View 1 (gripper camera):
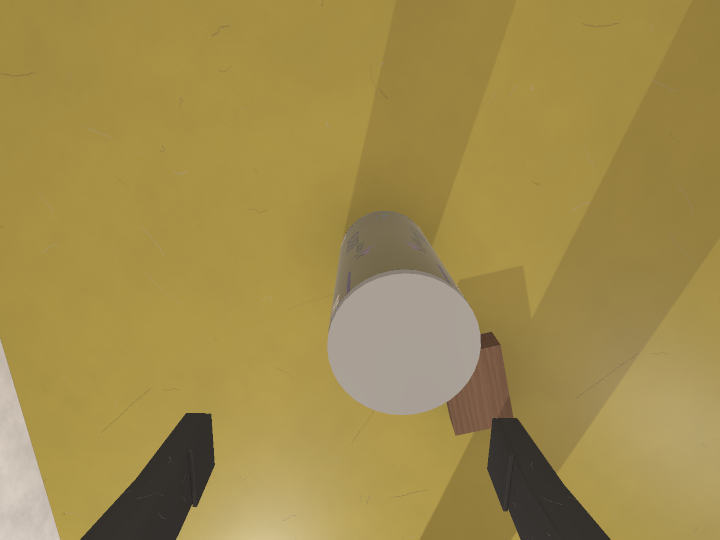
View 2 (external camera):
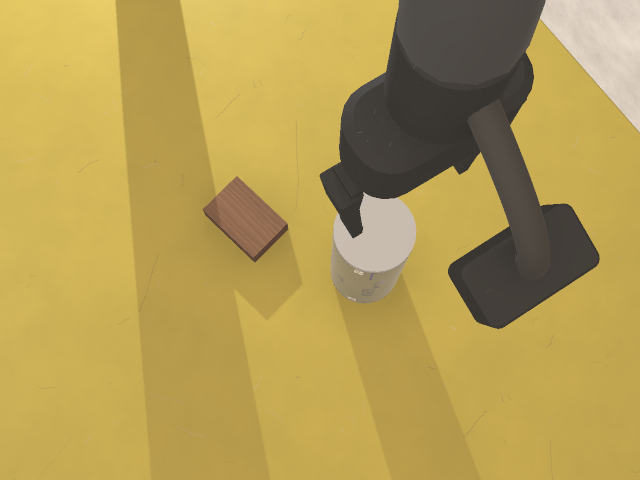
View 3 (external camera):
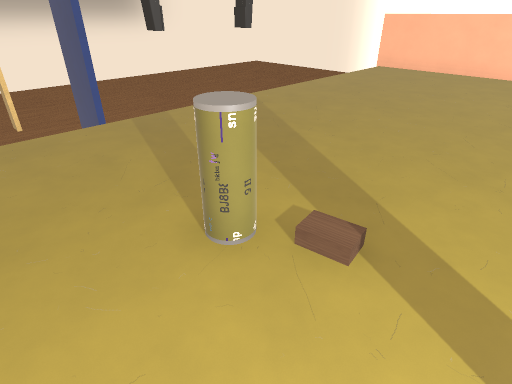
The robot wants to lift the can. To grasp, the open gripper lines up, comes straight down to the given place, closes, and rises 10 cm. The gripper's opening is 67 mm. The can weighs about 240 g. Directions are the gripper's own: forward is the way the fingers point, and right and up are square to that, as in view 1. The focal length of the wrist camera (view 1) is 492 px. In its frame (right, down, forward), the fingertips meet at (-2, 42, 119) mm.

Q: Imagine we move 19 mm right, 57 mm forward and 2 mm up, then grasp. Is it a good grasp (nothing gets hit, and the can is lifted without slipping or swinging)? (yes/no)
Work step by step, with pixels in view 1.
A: Open fingertips: (311, 338) and (501, 341)
Their height above the table: 130 mm
Way in: clear.
The fingers overlap it by 4 mm from their tips.
Width at the pads: 52 mm
Once gripped, the pads press on it head-on.
Weight: about 240 g
Center of mass: (391, 287), 0 mm horizontally from the middle of where it's gripped
The pads can hold that.
Answer: yes

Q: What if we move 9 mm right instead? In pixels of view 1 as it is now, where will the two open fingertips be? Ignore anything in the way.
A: (252, 440) and (527, 444)

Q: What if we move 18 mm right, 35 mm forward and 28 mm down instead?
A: (305, 451) and (509, 454)
